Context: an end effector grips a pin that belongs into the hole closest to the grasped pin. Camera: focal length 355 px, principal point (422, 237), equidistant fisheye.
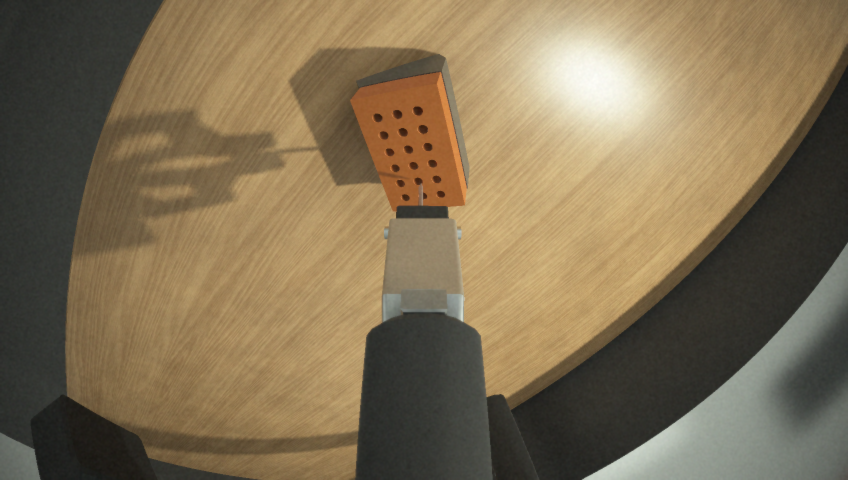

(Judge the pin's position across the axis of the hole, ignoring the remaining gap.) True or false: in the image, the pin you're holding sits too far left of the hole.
False

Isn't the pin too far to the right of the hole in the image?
Yes

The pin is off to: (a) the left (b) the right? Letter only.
b

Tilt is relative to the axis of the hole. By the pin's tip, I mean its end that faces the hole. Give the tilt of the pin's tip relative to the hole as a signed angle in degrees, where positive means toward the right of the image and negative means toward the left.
-9°
